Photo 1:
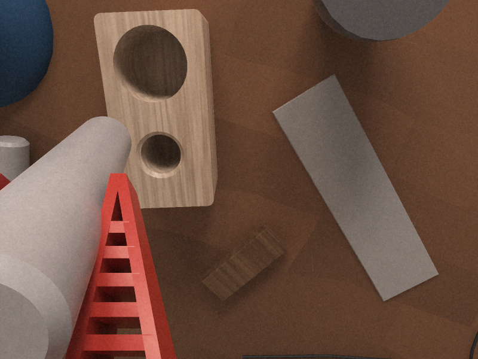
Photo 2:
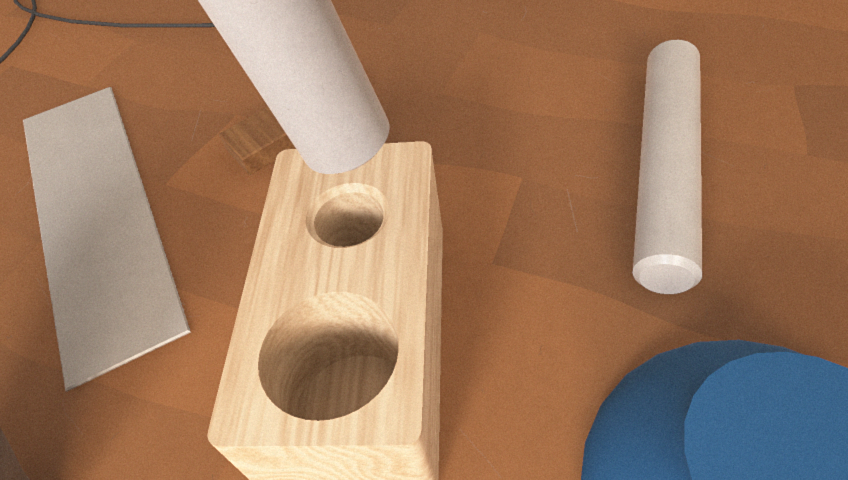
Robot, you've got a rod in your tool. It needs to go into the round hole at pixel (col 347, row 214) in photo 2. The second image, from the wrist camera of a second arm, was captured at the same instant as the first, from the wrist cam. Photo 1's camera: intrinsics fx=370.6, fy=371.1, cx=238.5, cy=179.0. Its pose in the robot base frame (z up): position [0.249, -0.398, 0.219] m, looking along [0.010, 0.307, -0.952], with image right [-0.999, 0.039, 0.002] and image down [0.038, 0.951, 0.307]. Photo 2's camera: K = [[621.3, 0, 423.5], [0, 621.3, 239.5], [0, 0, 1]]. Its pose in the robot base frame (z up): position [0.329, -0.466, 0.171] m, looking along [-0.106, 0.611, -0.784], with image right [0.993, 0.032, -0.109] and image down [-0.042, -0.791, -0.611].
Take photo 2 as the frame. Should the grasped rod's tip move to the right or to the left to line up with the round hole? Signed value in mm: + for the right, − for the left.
-5.3
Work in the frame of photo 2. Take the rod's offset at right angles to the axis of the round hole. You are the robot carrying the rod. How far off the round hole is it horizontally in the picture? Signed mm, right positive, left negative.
+5.3 mm
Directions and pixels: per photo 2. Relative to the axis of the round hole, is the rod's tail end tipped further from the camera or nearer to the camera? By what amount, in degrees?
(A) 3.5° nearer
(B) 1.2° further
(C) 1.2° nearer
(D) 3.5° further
D
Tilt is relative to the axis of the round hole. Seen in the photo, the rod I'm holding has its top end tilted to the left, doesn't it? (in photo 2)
Yes
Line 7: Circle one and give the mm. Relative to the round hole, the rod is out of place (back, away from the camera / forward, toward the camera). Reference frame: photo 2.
Forward, toward the camera, 18.8 mm
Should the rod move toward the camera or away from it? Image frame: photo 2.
away
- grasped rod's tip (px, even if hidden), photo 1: (105, 141)
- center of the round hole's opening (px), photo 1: (160, 155)
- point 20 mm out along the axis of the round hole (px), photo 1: (151, 166)
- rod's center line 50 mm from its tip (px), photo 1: (78, 180)
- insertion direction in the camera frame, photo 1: [0.00, -0.31, 0.95]
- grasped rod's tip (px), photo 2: (349, 145)
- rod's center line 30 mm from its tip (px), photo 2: (281, 26)
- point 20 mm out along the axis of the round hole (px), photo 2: (331, 164)
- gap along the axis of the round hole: 41.1 mm
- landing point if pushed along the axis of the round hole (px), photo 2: (381, 259)
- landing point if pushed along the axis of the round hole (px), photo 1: (134, 123)
